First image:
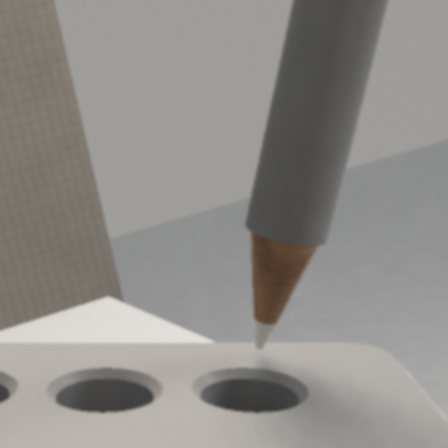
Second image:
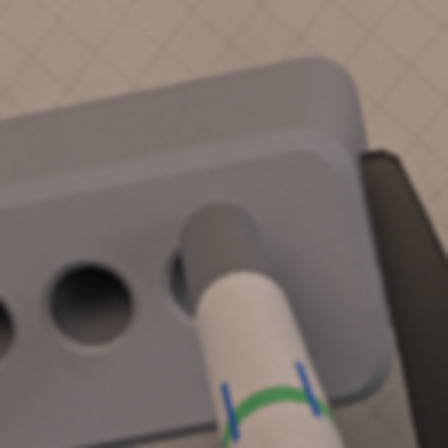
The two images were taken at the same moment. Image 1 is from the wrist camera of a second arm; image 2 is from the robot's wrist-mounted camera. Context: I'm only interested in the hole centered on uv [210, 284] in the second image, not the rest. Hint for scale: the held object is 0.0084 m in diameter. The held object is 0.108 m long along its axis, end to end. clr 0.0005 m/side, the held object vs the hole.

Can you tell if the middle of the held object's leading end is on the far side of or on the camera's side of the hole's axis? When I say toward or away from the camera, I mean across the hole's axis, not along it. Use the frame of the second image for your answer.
camera's side
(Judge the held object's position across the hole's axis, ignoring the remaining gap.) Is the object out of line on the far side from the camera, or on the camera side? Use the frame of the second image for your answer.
On the camera side, 9 mm.
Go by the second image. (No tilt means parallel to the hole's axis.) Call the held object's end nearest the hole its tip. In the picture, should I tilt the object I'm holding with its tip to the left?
No
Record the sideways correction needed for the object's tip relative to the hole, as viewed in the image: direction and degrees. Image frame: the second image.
Right, 10°
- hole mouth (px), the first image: (249, 388)
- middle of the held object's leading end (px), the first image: (258, 347)
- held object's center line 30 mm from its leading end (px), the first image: (327, 53)
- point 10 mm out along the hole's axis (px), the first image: (254, 288)
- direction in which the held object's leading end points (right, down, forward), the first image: [-0.16, 0.92, 0.35]
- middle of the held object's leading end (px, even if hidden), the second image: (210, 208)
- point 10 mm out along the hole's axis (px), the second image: (202, 312)
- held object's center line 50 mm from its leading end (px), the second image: (260, 374)
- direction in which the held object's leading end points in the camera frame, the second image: [-0.16, -0.29, 0.94]
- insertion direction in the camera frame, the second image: [0.01, -0.28, 0.96]
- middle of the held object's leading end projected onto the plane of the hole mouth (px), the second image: (210, 206)
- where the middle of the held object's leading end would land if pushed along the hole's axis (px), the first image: (258, 356)
